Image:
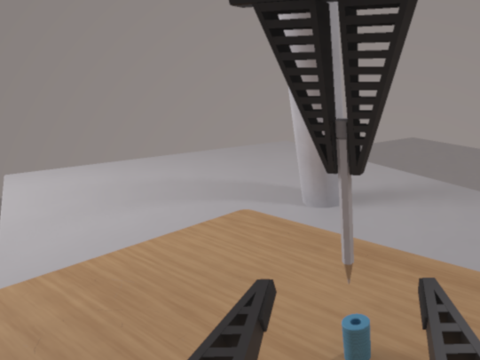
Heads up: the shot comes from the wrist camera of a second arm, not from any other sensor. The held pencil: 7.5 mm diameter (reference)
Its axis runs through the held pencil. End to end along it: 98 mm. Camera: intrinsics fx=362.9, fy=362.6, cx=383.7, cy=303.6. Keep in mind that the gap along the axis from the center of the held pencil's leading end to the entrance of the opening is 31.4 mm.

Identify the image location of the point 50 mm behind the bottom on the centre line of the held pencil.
(346, 209)
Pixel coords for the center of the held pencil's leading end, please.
(348, 284)
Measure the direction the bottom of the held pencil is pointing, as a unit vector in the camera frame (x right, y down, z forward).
[-0.02, 0.85, 0.53]
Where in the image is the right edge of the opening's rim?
(361, 321)
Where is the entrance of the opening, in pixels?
(355, 321)
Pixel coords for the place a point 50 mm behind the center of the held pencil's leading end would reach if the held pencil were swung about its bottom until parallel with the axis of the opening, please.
(344, 209)
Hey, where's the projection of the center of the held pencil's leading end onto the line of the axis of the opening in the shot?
(353, 282)
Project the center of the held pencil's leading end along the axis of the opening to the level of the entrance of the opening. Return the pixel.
(351, 322)
